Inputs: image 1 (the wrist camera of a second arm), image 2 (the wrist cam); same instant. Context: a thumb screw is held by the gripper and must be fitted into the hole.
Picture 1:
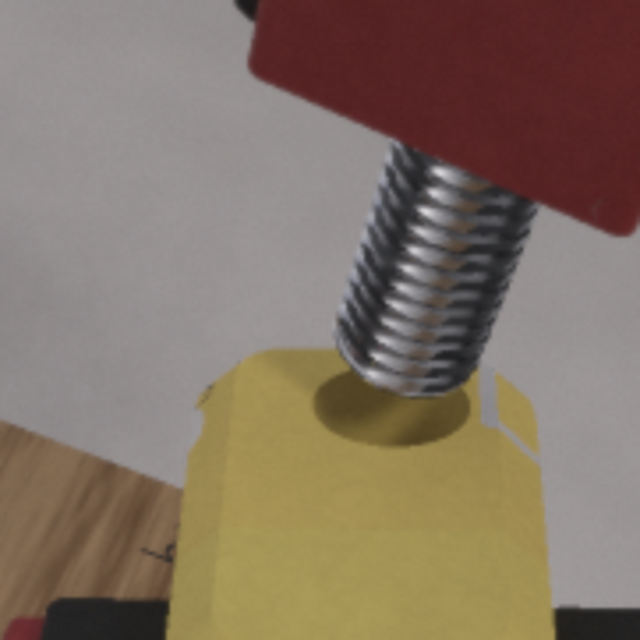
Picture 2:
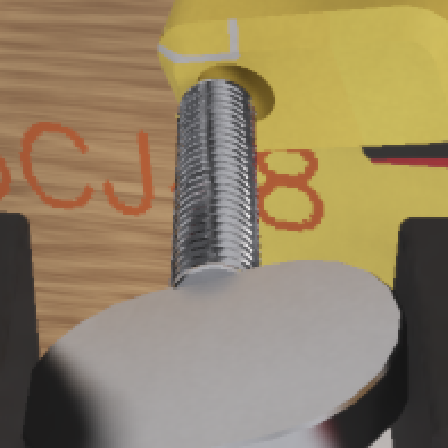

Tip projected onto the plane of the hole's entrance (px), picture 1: (404, 394)
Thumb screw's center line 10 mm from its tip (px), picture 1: (454, 206)
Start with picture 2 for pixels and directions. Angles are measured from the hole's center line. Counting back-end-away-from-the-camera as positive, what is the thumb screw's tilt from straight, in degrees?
-20 degrees
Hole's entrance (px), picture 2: (235, 94)
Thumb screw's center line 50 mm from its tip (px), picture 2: (214, 434)
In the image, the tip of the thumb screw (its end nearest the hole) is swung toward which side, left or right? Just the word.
left
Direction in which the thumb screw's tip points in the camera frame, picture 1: [-0.24, 0.50, 0.83]
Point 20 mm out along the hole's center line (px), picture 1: (401, 32)
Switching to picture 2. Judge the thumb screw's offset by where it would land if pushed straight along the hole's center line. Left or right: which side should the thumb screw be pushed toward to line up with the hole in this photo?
right
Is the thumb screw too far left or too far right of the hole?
left
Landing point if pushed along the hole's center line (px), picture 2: (223, 90)
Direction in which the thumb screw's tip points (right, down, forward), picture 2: [-0.02, -0.63, 0.78]
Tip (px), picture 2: (216, 110)
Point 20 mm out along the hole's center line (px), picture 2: (186, 242)
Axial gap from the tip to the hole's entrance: 3.0 mm
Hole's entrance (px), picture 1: (391, 404)
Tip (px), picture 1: (405, 344)
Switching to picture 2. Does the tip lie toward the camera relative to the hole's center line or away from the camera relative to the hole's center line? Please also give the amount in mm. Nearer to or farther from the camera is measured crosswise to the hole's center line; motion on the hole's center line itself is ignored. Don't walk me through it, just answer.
0.0 mm
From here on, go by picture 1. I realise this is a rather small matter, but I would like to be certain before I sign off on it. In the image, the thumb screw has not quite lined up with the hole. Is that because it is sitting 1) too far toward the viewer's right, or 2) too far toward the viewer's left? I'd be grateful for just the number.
1
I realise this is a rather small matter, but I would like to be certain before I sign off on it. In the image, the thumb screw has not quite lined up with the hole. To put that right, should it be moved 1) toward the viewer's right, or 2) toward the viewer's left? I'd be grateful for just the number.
2
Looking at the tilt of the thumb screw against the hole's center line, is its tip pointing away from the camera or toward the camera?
Away
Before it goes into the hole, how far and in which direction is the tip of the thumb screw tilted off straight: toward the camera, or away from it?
18° away from the camera
